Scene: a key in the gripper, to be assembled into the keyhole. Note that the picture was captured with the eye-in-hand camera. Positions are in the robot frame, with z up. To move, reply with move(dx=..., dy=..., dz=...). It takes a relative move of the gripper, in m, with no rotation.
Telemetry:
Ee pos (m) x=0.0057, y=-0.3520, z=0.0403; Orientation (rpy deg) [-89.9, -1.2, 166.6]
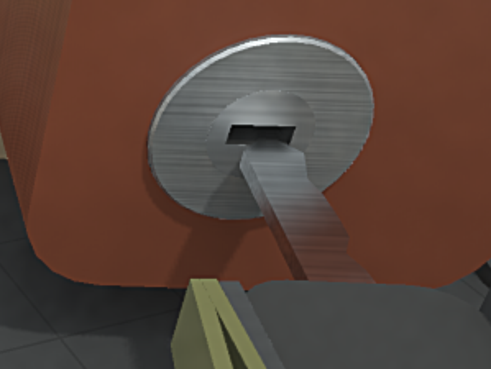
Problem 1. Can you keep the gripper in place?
move(dx=0.0000, dy=0.0000, dz=0.0000)
